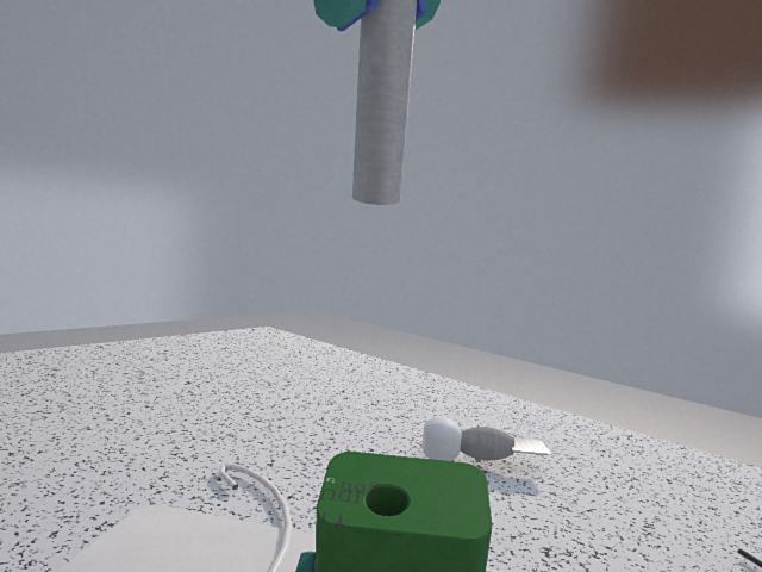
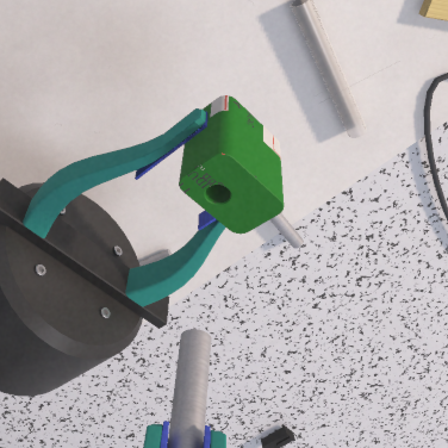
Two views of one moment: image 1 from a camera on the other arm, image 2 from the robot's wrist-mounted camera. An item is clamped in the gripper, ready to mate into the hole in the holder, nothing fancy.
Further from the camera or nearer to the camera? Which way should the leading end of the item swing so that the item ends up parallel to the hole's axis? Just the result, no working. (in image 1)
nearer
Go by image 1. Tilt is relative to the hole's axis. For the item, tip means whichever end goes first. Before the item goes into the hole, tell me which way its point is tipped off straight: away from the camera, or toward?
Away
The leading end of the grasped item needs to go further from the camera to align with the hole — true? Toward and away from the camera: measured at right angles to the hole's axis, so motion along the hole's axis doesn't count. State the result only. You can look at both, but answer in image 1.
no
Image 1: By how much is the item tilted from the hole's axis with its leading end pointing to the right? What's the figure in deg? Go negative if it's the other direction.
-1
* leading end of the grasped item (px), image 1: [376, 198]
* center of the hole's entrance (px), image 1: [386, 499]
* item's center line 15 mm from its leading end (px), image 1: [382, 99]
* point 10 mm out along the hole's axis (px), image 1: [389, 455]
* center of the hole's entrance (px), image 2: [217, 194]
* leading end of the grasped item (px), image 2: [196, 337]
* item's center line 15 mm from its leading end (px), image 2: [190, 395]
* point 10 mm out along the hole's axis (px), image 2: [216, 216]
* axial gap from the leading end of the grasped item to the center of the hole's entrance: 57.7 mm
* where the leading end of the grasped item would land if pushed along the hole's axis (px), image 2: [208, 185]
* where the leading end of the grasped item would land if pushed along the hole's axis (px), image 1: [361, 495]
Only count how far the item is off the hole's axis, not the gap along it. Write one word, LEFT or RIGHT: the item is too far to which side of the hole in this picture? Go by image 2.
LEFT
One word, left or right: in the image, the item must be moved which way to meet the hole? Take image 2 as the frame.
right
